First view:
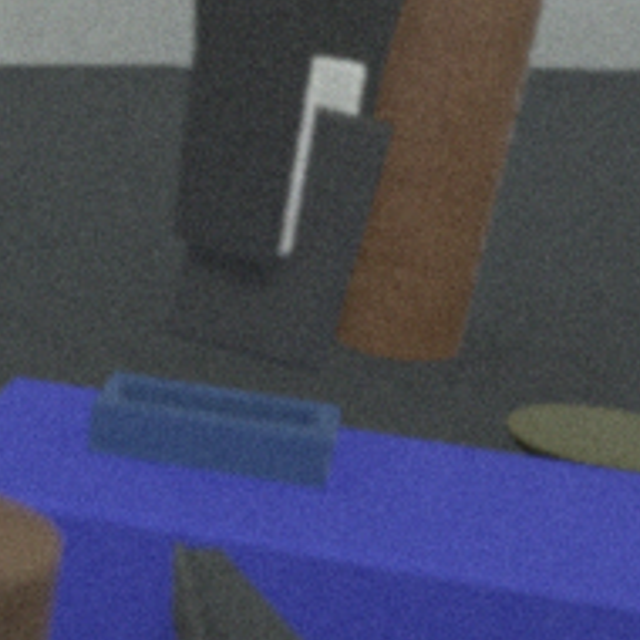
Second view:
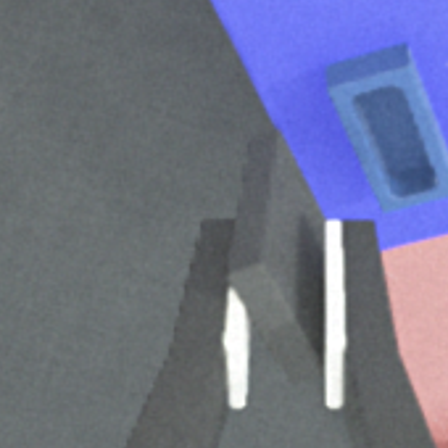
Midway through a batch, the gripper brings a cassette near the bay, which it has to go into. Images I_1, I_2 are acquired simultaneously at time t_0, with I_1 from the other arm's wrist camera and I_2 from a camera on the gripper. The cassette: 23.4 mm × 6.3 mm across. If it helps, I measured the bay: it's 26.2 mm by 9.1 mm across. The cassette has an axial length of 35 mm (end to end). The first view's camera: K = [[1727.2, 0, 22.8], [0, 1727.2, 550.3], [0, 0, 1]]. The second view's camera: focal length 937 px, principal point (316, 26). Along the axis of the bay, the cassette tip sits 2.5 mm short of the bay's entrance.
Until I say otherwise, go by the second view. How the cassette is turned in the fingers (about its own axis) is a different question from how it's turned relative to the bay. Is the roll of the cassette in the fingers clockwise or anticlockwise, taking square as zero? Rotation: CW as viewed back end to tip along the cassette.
anticlockwise
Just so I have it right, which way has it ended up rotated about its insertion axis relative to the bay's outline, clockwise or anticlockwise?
Anticlockwise
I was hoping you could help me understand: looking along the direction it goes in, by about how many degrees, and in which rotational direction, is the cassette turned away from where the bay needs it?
3.0° counterclockwise
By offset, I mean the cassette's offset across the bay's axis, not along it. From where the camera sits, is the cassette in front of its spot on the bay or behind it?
behind
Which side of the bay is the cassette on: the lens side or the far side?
the far side
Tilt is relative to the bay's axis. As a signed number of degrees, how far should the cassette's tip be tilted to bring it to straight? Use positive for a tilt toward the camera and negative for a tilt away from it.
+7.1°
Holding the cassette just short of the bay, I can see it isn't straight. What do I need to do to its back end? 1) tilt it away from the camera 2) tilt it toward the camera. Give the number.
1
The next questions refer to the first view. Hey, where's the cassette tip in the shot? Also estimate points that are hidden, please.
(244, 348)
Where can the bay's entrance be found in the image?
(218, 403)
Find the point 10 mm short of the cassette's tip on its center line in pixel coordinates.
(262, 283)
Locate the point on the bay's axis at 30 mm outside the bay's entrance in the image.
(247, 181)
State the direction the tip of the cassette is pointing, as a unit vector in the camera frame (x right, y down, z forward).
[-0.20, 0.89, 0.41]
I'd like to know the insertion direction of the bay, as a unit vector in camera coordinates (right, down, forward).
[-0.08, 0.92, 0.39]
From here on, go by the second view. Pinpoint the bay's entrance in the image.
(396, 145)
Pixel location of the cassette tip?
(290, 181)
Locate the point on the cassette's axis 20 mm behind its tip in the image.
(283, 257)
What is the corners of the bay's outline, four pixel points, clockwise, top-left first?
(348, 98), (398, 83), (440, 189), (393, 201)
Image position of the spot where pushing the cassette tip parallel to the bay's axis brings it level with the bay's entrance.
(290, 171)
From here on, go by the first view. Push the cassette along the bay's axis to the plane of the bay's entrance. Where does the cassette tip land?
(242, 365)
